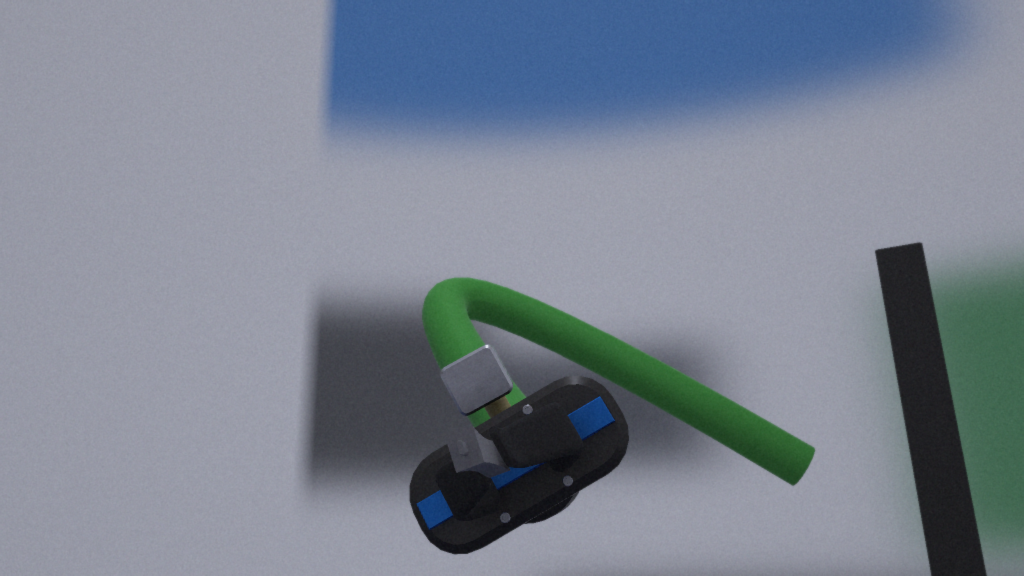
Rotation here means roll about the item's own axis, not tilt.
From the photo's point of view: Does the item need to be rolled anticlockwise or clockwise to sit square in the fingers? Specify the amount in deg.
Anticlockwise, 10°
